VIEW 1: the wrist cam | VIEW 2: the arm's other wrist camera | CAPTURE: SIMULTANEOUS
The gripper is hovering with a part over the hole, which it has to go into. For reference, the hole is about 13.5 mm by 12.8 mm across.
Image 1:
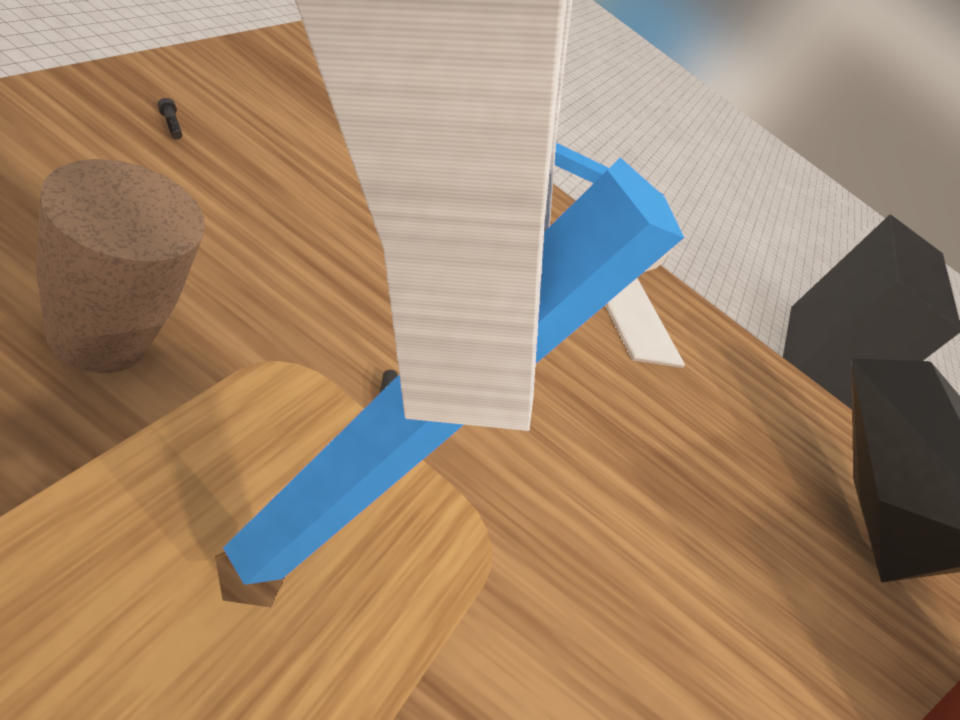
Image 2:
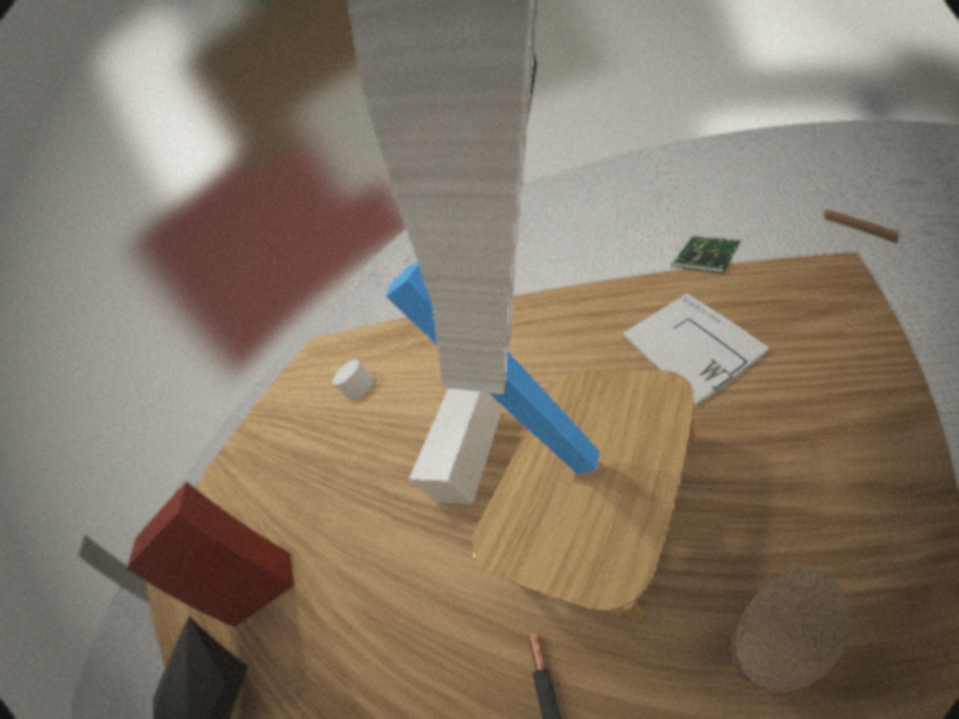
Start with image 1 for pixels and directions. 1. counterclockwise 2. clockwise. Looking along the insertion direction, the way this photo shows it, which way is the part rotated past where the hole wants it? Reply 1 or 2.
1
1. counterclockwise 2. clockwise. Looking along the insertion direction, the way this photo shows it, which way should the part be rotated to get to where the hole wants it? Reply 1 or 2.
2
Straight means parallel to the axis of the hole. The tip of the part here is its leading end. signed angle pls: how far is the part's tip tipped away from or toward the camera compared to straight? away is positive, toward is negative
-4°
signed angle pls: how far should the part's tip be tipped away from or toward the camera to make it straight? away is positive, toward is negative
+4°
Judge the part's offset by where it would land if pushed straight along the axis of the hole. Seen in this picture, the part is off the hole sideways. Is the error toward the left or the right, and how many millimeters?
Toward the left, 0.9 mm
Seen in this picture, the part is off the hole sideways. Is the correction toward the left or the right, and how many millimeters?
Toward the right, 0.9 mm
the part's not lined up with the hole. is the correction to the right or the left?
to the right
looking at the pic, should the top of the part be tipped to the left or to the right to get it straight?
left
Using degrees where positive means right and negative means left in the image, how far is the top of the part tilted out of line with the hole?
11°
